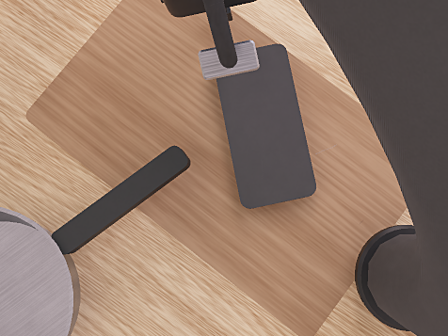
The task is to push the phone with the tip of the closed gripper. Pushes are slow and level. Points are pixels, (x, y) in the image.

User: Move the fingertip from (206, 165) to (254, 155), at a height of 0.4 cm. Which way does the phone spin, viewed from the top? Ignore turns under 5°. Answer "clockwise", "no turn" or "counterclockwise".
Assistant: counterclockwise

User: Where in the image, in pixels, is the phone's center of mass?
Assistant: (264, 124)
